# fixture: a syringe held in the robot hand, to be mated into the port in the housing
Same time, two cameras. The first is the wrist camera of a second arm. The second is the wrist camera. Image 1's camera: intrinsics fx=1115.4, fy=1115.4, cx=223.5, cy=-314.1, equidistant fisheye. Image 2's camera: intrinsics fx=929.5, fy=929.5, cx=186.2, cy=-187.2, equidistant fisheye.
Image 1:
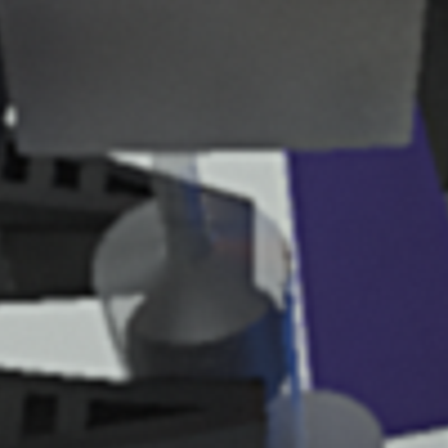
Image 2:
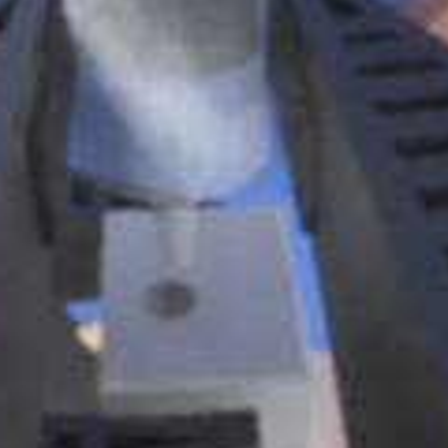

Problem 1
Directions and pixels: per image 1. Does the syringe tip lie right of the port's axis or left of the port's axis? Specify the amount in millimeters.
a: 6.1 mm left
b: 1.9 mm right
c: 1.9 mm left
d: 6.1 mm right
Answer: c

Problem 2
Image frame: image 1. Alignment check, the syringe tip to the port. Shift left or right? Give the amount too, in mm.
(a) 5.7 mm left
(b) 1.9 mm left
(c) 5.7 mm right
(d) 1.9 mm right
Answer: d

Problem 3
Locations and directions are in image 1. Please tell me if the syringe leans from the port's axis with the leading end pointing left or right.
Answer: Left

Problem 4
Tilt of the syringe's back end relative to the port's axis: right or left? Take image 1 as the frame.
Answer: Right

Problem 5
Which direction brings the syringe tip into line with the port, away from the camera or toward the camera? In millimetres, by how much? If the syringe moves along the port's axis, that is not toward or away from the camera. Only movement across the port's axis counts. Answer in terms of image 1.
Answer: Toward, 1.2 mm
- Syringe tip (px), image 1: (172, 155)
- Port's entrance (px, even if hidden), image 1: (190, 91)
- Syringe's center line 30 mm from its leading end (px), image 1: (205, 336)
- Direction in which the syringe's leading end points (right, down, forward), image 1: [-0.09, -0.92, -0.38]
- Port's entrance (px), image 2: (169, 299)
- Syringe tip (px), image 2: (176, 260)
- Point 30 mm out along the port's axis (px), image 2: (157, 110)
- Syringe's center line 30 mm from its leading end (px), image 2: (169, 35)
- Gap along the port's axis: 9.1 mm
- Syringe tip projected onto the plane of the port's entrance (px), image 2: (179, 310)
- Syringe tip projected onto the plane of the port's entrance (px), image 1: (168, 83)
